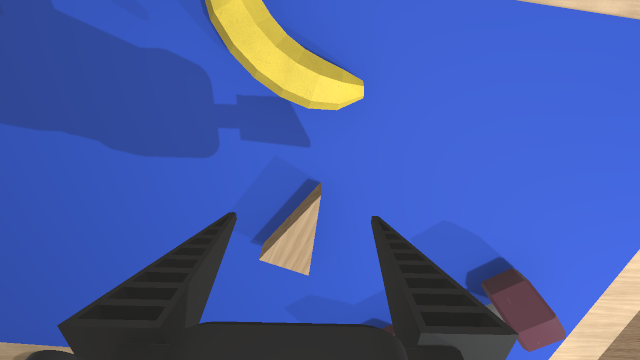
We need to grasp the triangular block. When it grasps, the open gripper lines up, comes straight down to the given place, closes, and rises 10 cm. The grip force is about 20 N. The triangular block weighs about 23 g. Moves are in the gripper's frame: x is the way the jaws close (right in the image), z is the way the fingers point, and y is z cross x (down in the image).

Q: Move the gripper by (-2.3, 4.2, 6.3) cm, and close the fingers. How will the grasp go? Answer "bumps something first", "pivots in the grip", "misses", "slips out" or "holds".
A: holds
